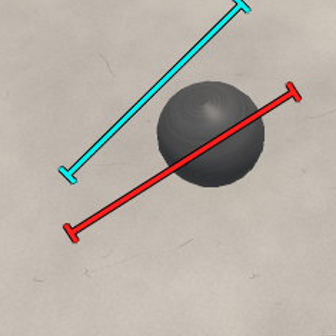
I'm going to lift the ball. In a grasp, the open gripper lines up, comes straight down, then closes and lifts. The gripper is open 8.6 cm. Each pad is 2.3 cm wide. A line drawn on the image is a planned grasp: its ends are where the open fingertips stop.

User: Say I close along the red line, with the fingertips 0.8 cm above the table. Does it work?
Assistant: Yes
